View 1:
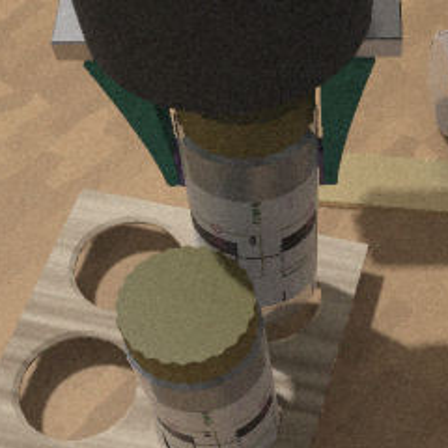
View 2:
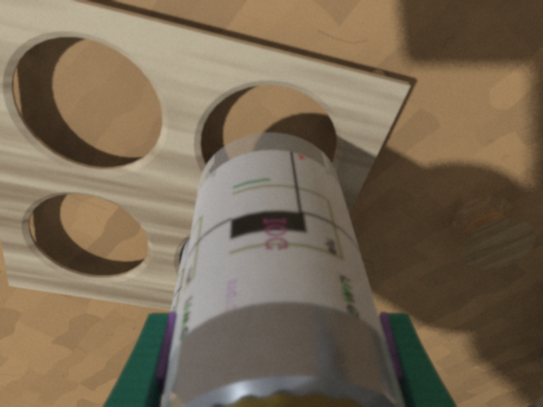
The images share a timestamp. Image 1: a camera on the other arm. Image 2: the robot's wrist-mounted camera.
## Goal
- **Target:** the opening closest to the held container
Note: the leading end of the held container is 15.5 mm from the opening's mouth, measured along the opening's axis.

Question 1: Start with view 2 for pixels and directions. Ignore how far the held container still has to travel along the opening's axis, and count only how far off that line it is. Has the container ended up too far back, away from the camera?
Yes

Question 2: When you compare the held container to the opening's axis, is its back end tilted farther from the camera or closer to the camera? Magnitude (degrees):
closer, 3 deg

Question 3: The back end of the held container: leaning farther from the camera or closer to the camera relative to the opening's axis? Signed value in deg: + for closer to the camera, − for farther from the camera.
+3

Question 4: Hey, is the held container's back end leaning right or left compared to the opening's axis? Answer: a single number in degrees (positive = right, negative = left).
+2

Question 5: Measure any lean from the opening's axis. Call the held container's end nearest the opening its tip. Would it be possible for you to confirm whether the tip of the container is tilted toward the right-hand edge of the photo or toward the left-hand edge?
It is tilted toward the left-hand edge.
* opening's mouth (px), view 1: (264, 291)
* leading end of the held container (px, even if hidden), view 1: (260, 280)
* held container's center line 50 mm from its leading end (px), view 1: (252, 183)
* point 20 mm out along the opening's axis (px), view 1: (259, 261)
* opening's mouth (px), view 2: (268, 150)
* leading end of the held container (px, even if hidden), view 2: (268, 192)
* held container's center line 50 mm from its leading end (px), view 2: (276, 319)
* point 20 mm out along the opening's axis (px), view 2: (268, 187)
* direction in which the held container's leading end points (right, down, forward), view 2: [-0.04, -0.59, 0.81]
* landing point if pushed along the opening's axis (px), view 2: (269, 164)
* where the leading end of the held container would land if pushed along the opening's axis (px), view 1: (264, 302)

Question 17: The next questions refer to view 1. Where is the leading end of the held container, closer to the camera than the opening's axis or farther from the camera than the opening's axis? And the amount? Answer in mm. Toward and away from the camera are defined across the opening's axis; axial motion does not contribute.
closer, 5.2 mm

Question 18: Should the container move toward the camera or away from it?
away
